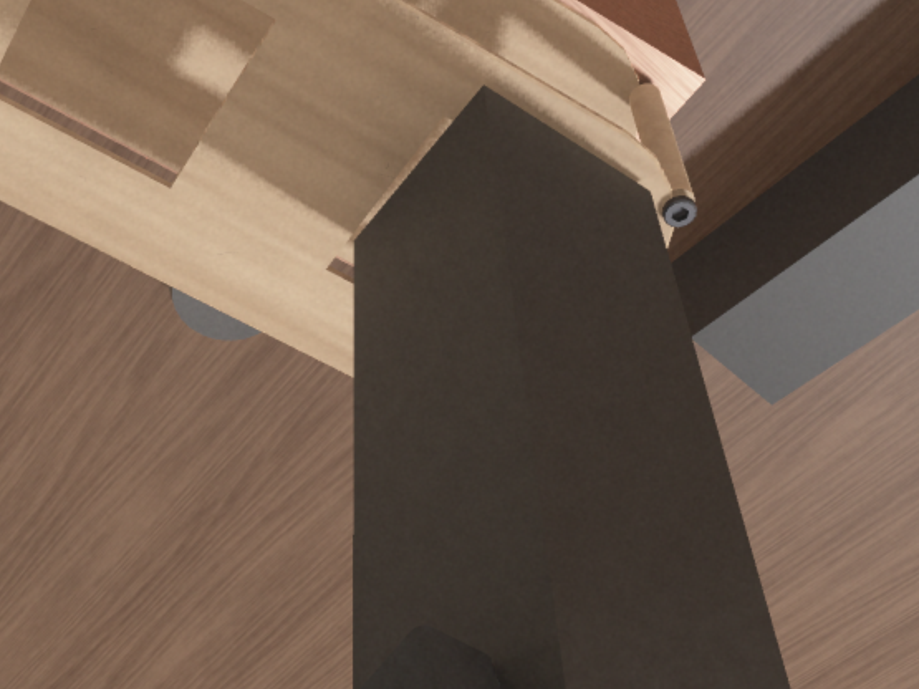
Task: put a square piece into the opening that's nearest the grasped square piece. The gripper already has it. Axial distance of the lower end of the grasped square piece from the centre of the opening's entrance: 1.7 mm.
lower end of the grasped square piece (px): [498, 216]
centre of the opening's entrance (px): [466, 242]
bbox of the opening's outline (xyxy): [325, 115, 615, 353]
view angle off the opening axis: 34°
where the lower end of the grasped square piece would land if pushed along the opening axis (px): [497, 210]
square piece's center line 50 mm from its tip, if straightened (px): [527, 436]
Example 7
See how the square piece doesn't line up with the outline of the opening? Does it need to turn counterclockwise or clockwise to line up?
counterclockwise
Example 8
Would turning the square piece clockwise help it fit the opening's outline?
No.
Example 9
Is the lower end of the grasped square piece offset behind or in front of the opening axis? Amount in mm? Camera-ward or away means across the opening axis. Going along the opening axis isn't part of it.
in front, 4.7 mm
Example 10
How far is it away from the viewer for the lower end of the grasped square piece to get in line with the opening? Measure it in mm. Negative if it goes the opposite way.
4.7
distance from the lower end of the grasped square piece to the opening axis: 6.9 mm
